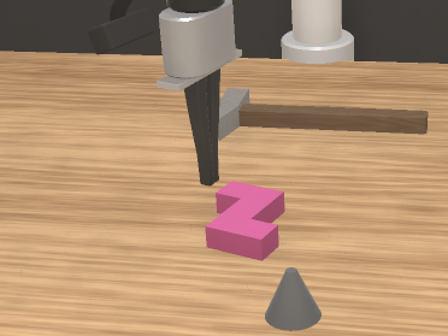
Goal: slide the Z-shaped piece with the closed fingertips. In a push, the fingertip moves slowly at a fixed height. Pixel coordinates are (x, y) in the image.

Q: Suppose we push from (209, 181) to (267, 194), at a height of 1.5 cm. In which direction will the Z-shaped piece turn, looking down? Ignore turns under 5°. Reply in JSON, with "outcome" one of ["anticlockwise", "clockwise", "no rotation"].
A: {"outcome": "clockwise"}
